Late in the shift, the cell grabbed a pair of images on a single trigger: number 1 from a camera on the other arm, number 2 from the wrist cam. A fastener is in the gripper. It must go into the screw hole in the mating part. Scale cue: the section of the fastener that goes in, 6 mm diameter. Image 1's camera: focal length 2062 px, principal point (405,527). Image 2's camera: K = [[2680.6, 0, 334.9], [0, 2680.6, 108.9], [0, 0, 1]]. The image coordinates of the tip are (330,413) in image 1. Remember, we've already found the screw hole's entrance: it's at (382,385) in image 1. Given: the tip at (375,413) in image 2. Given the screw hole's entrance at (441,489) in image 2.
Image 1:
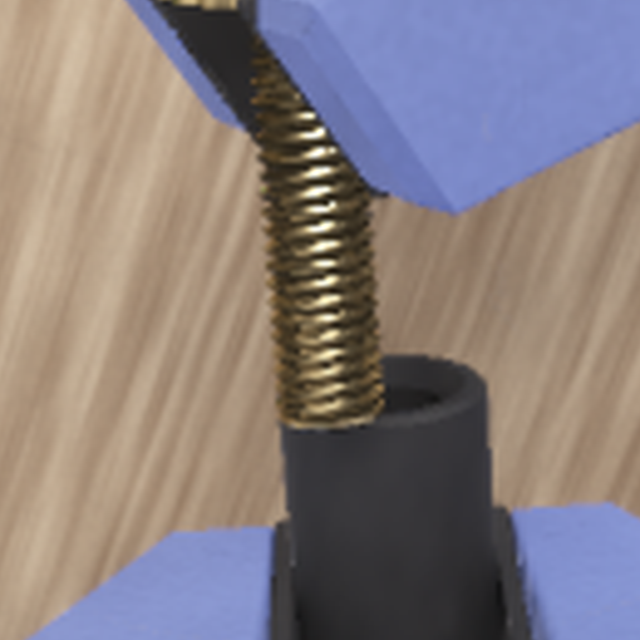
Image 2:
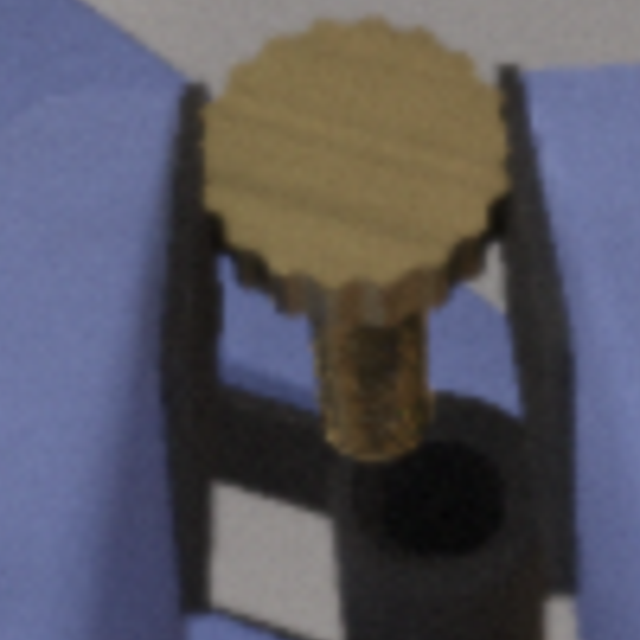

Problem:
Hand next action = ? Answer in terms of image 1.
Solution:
Shift the fastener 2.9 mm to the right and 4.7 mm away from the viewer. Then slide it straight in.
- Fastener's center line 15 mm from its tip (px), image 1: (312,138)
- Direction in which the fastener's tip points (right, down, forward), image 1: [0.05, 0.92, 0.39]
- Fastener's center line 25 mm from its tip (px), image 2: (355,166)
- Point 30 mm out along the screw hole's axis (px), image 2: (435,186)
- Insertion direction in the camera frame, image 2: [0.04, 0.55, 0.83]
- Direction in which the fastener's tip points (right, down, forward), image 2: [0.05, 0.54, 0.84]
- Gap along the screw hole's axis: 0.2 mm
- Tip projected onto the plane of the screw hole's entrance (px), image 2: (375,414)
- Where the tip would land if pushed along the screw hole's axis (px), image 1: (330,417)

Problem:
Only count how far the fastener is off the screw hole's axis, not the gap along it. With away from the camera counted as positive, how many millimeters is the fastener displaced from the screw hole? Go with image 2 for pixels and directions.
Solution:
4.5 mm

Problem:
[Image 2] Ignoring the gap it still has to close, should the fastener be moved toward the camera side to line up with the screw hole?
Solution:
Yes
